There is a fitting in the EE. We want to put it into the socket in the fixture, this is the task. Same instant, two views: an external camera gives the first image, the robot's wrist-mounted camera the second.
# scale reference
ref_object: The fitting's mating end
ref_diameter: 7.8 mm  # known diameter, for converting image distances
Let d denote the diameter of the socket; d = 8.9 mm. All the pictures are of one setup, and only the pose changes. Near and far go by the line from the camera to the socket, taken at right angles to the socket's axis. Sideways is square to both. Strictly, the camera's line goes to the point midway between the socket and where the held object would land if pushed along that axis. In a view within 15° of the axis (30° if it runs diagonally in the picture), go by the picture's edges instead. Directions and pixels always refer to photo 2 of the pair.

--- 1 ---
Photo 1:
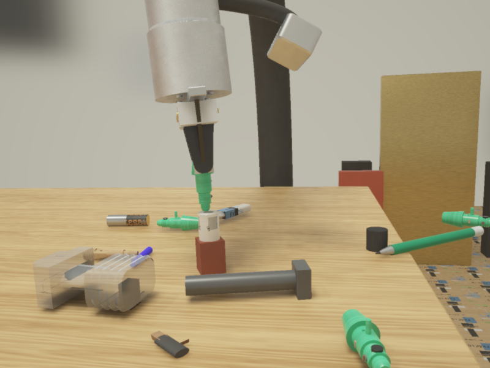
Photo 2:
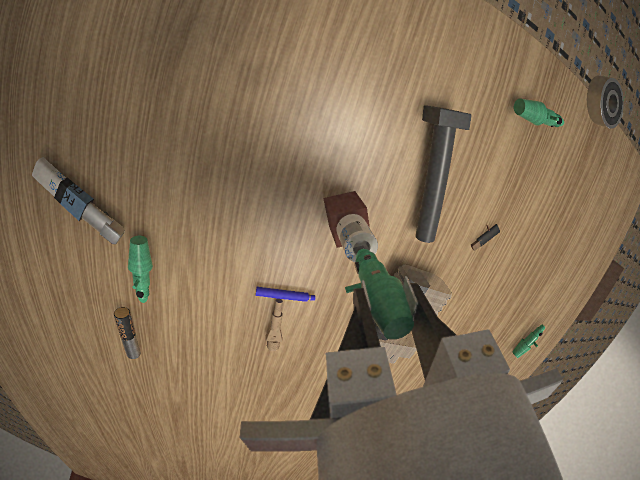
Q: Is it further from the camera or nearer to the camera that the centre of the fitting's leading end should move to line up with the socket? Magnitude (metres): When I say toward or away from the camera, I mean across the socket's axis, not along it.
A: 0.0018 m nearer
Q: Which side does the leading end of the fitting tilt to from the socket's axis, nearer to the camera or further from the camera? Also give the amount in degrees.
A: 2 degrees nearer
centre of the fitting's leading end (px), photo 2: (362, 253)
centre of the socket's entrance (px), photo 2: (361, 248)

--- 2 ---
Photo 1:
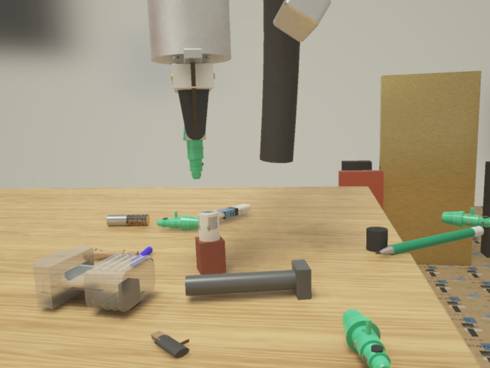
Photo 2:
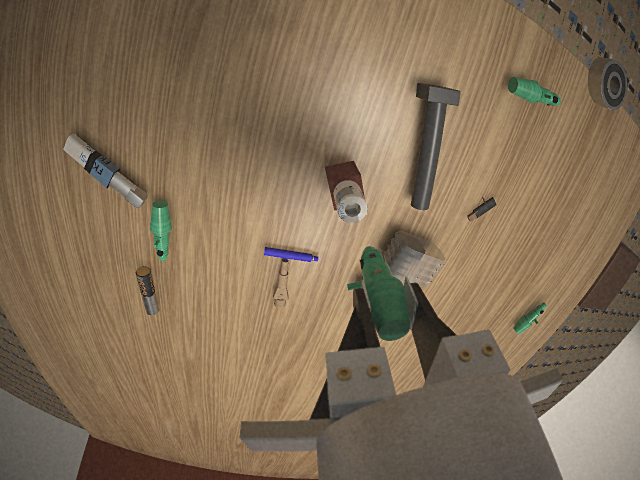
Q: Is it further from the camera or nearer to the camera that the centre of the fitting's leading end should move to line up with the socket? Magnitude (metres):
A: 0.0090 m nearer
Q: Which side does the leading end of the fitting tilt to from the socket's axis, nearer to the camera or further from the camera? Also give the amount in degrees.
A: 0 degrees
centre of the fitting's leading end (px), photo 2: (369, 250)
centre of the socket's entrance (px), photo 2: (352, 209)

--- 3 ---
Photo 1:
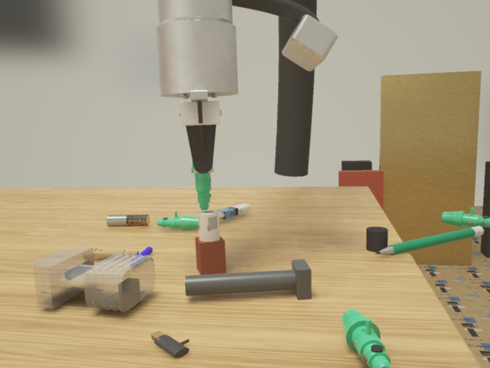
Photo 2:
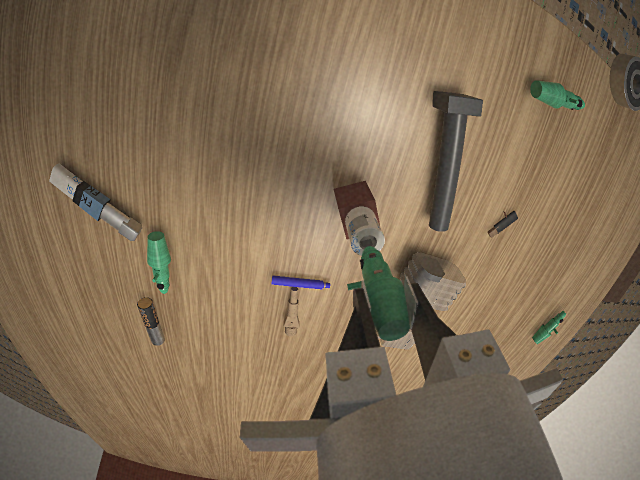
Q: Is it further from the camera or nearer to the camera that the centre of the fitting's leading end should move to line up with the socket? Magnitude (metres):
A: 0.0030 m nearer
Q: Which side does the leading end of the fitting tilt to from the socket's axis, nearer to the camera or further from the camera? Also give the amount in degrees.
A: 0 degrees
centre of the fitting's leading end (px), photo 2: (369, 250)
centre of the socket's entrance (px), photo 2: (368, 242)

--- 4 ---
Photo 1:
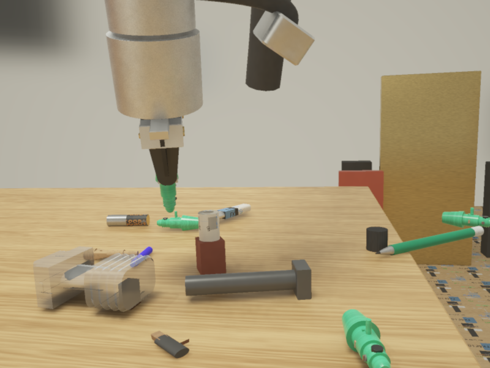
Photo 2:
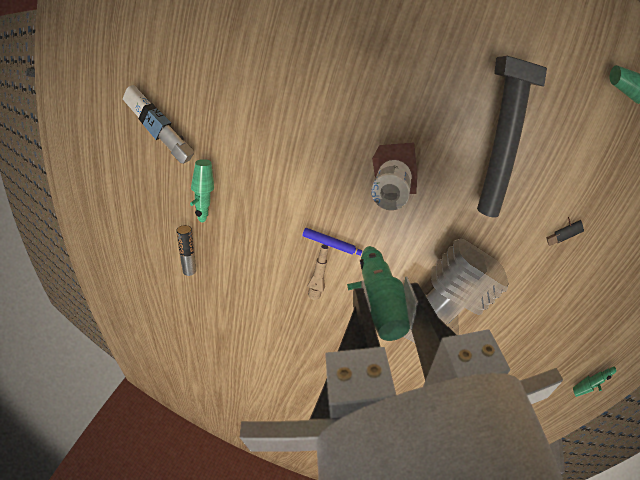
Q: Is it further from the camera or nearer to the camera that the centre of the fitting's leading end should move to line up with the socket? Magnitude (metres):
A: 0.0320 m nearer
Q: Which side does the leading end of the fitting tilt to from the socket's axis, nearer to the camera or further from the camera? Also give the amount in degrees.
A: 3 degrees further
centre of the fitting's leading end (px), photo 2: (369, 250)
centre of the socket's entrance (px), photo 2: (390, 193)

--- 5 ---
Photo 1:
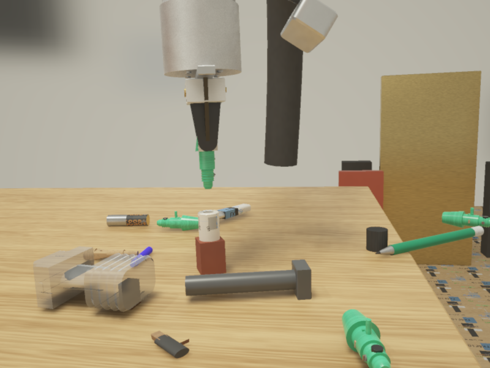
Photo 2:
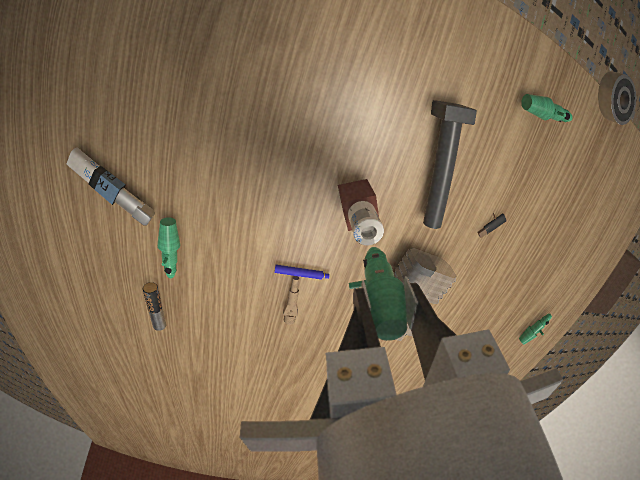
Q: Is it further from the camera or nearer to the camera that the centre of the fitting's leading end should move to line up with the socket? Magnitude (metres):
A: 0.0013 m further
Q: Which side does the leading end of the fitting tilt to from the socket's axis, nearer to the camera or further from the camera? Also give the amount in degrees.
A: 2 degrees further
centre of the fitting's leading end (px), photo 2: (373, 251)
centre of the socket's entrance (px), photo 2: (369, 232)

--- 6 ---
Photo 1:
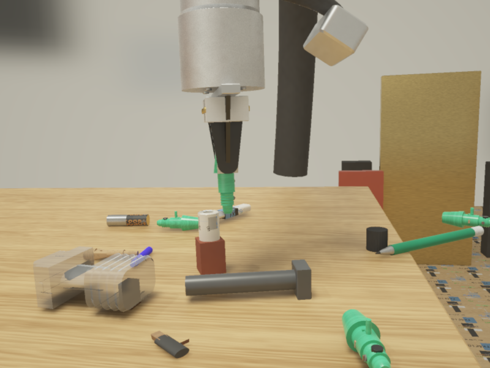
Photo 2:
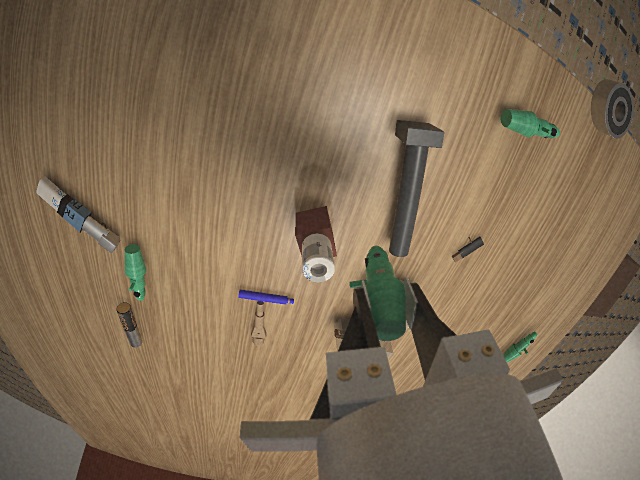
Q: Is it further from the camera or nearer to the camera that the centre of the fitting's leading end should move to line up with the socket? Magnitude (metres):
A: 0.0084 m further
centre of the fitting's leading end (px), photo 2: (375, 249)
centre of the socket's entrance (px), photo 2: (318, 270)
